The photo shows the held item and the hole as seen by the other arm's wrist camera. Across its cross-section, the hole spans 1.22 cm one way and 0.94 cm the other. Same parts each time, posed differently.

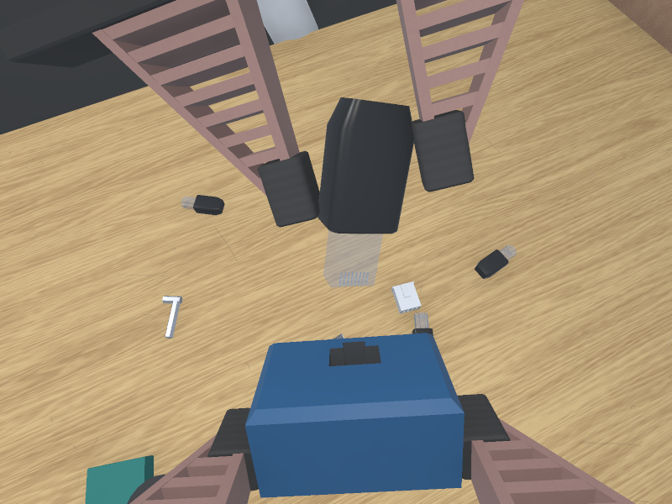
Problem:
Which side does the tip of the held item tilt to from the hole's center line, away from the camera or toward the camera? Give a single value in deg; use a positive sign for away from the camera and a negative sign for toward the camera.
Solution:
1
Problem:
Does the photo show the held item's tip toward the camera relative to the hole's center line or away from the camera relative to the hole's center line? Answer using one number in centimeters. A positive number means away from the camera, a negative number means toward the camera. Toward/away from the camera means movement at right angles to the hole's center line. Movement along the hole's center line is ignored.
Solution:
1.2
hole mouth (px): [354, 355]
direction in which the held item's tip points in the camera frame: [-0.12, 0.92, 0.36]
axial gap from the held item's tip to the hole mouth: 1.4 cm

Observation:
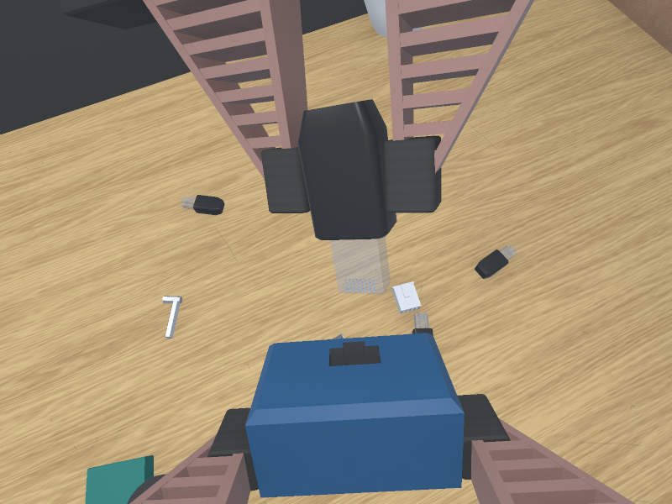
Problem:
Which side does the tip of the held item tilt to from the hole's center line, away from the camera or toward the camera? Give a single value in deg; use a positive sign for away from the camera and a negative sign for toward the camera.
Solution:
0
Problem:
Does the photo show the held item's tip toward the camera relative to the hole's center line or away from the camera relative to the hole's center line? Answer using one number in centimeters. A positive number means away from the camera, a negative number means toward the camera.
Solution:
0.9
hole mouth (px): [354, 355]
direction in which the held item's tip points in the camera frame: [0.16, 0.93, 0.34]
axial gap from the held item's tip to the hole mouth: 1.4 cm
